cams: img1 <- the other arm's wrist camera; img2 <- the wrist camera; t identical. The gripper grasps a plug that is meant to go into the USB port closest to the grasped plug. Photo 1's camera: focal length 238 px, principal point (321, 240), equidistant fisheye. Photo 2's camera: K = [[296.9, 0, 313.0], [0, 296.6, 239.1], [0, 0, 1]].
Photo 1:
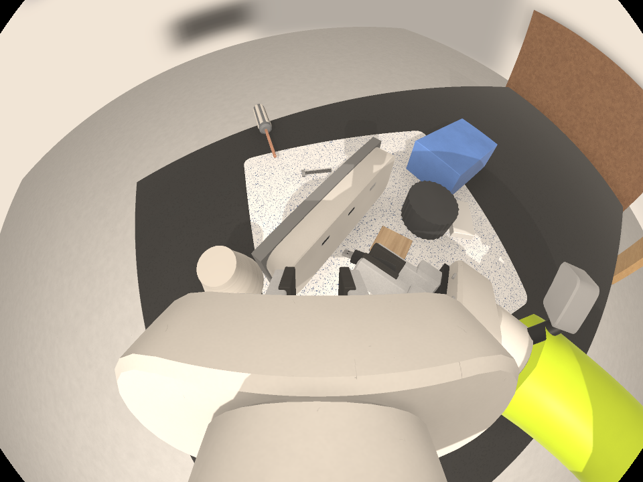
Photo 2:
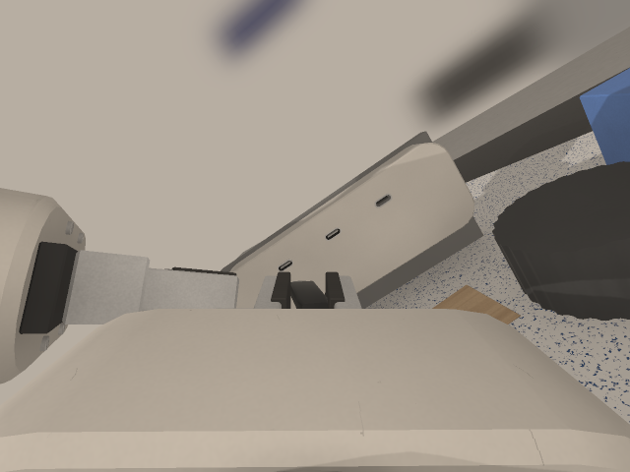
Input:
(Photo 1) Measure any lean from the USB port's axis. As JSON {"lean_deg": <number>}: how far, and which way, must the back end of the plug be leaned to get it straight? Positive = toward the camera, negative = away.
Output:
{"lean_deg": 5}
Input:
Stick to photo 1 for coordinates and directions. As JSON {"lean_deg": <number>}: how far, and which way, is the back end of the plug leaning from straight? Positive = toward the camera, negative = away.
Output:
{"lean_deg": -5}
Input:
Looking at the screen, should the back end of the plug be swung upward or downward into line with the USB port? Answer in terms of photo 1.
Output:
downward
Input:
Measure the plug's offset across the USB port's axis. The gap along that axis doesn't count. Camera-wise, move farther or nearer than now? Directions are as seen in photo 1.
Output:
Nearer
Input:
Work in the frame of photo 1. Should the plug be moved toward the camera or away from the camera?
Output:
toward the camera
